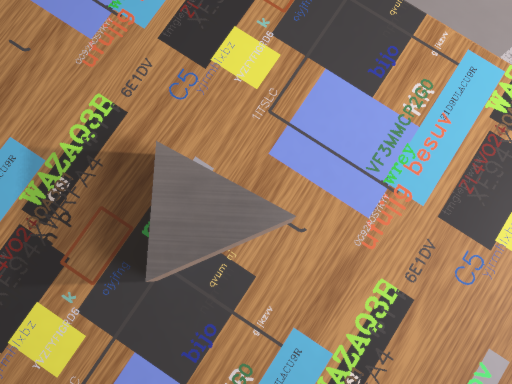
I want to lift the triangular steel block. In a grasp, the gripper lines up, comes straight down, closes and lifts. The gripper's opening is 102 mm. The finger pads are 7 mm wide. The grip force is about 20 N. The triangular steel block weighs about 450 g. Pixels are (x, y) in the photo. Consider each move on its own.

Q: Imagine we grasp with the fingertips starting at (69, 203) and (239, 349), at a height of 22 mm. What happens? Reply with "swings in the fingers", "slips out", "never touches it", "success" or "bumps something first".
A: slips out

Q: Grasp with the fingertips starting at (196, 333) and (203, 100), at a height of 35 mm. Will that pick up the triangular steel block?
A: No
